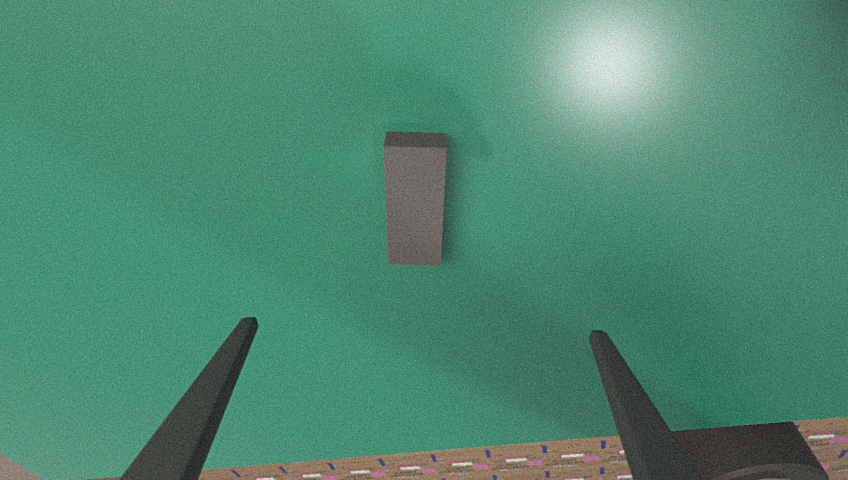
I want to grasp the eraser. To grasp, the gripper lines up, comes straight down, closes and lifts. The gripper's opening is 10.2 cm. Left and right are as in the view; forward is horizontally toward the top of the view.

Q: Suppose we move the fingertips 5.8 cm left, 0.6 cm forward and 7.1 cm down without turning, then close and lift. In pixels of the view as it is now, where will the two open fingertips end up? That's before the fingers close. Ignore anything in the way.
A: (171, 181) and (411, 189)

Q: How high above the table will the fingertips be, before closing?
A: 0.4 cm

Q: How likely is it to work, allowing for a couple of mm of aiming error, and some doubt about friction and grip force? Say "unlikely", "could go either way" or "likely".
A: unlikely

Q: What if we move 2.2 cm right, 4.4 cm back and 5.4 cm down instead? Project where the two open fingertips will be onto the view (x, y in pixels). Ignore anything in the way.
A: (363, 297) and (584, 305)

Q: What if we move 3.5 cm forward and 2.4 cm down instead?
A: (255, 182) and (596, 194)

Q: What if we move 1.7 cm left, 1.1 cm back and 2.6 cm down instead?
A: (242, 287) and (519, 297)

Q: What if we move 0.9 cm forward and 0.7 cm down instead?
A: (257, 284) and (591, 296)

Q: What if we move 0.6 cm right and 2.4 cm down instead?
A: (296, 269) and (589, 280)

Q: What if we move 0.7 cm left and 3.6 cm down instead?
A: (269, 245) and (544, 255)

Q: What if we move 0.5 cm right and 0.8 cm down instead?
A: (279, 303) and (598, 315)
